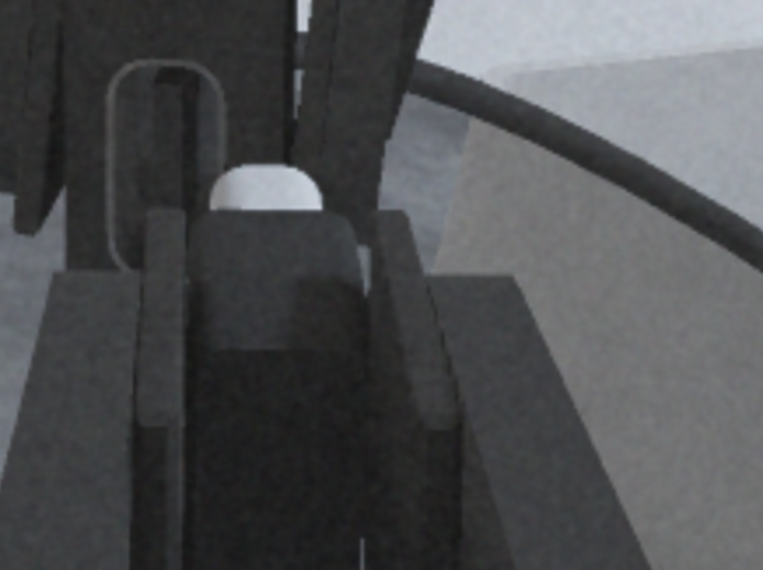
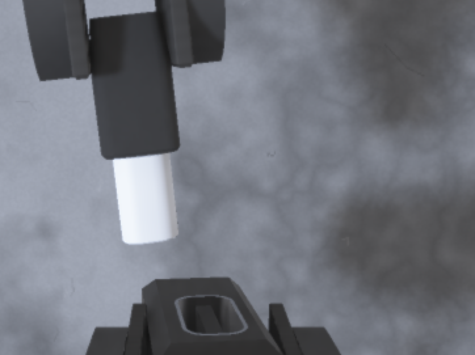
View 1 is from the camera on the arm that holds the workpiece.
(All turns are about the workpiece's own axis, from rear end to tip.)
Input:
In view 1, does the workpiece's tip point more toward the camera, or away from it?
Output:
away
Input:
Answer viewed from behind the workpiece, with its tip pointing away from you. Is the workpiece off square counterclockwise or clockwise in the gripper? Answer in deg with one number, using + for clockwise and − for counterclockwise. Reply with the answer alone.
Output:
1
